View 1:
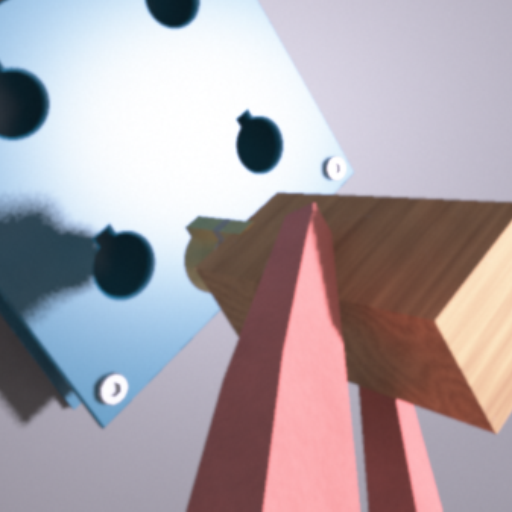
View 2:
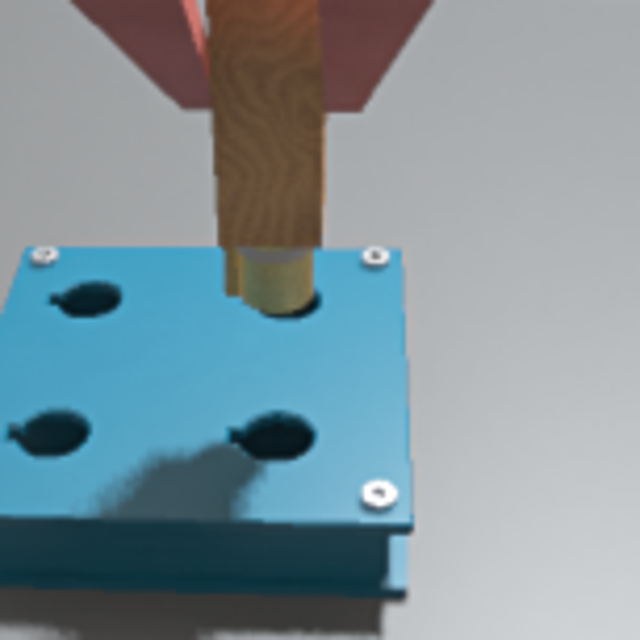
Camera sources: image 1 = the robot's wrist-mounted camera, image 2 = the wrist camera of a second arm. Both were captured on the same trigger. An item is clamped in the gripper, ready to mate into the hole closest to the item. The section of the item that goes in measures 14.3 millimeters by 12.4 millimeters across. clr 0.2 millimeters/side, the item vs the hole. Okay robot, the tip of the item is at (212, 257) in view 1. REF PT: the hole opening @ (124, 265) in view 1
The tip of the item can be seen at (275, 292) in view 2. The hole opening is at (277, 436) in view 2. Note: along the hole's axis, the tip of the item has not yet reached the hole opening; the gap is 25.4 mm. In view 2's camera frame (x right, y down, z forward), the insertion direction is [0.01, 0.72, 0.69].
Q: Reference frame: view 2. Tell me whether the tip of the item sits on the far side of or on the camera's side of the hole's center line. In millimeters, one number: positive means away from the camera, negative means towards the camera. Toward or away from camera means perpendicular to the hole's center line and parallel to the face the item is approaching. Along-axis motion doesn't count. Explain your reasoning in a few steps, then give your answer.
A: View 2: leading end at (275, 292), hole at (277, 436)
View 1: leading end at (212, 257), hole at (124, 265)
Let g be the gap along the axis, d the offset away from view 2's camera, and s the offset to the right in view 2
s ≈ 0.3 mm
In view 2 it looks 23.3 mm out along the axis: 0.76 g + 0.65 d = 23.3
In view 1 it looks -5.0 mm across the axis (down is positive): -0.84 d + 0.55 s = -5.0
Solving: g = 25.4 mm, d = 6.1 mm
=> 6.1
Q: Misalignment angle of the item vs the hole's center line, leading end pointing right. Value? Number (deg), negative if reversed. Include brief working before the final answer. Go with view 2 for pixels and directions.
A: Leading end at (275, 292)
50 mm back along its center line: (270, 6)
If it were straight, that would be at (270, 6)
The difference has a component of 0.0 px left
At about 7.03 px/mm, that's 0.0 / 7.03 = 0.0 mm
Its rear end leans asin(0.0 / 50) = 0° that way
=> 0
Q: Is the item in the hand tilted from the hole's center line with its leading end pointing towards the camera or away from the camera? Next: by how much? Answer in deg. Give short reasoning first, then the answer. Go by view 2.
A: Leading end at (275, 292)
50 mm back along its center line: (270, 6)
If it were straight, that would be at (270, 6)
The difference has a component of 0.0 px away from the camera
At about 2.55 px/mm, that's 0.0 / 2.55 = 0.0 mm
Its rear end leans asin(0.0 / 50) = 0° that way
=> 0°
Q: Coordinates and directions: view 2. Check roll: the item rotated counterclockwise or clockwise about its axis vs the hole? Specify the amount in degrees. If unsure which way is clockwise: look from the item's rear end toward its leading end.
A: 1° clockwise
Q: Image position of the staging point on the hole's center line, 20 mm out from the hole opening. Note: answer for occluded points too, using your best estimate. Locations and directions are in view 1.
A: (173, 277)
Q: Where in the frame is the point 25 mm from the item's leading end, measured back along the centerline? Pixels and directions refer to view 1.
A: (298, 273)
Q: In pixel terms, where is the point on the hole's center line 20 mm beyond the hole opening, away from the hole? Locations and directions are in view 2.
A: (275, 341)
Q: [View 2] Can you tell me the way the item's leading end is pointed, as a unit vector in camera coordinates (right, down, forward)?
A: [0.01, 0.72, 0.69]
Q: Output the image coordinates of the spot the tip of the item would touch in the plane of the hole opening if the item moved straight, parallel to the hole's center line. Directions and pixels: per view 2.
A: (278, 413)
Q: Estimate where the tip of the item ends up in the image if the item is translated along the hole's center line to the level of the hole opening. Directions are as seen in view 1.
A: (147, 244)
